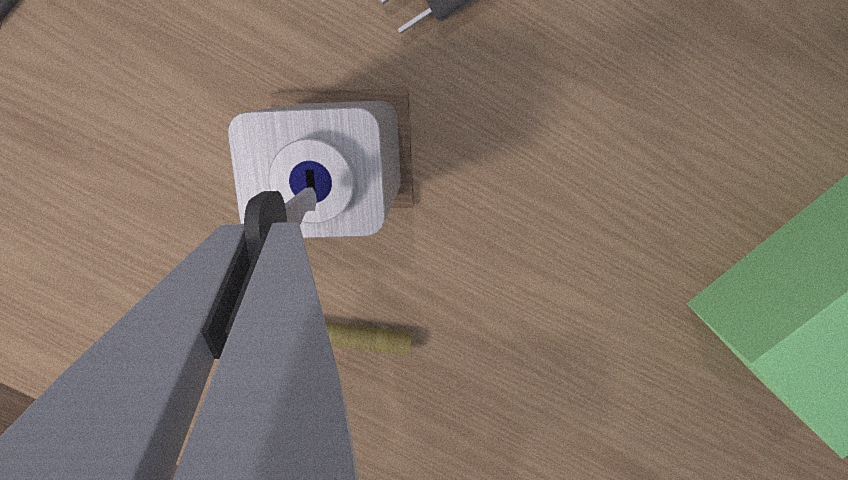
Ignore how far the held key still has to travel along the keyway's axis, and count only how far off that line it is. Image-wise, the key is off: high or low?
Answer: Low
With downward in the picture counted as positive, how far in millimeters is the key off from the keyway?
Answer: +3 mm
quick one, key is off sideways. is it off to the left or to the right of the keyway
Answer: to the right
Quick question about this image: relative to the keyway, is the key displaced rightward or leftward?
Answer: It's displaced rightward.
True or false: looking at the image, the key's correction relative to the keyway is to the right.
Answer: False
